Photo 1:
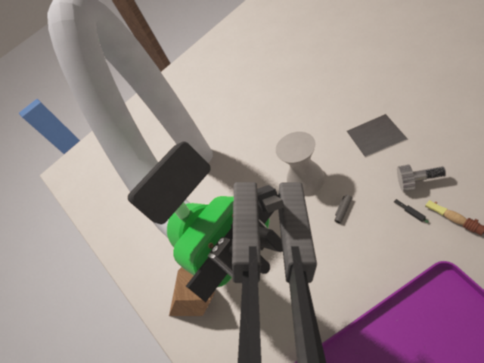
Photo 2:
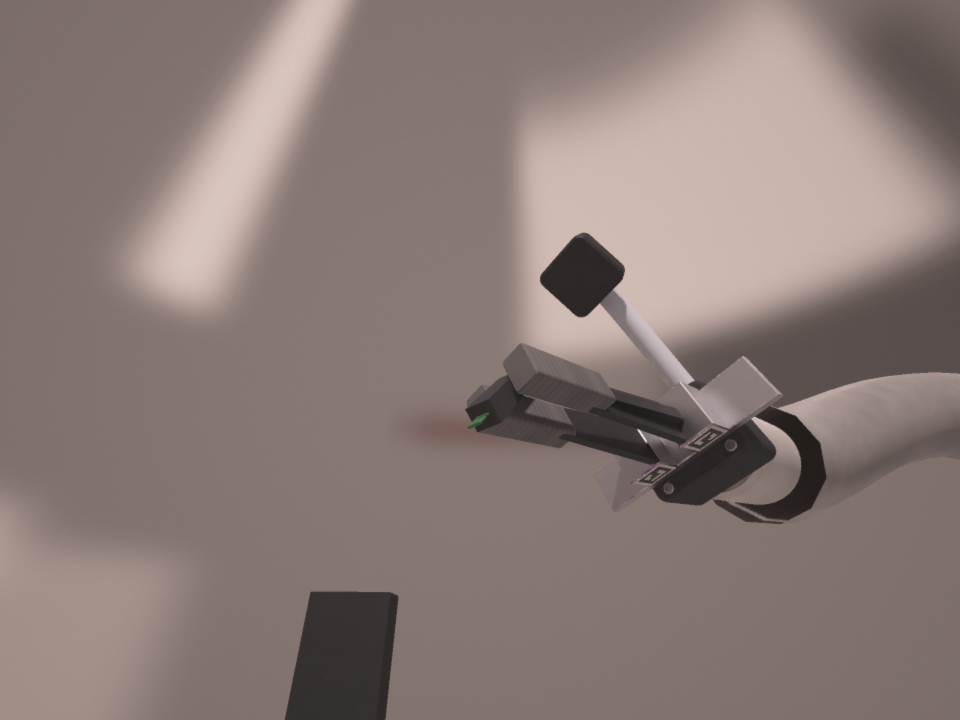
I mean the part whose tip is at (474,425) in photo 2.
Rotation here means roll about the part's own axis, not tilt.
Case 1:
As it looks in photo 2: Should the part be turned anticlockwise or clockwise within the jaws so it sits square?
Anticlockwise

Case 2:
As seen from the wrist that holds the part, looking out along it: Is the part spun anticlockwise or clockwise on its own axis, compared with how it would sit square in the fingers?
Anticlockwise
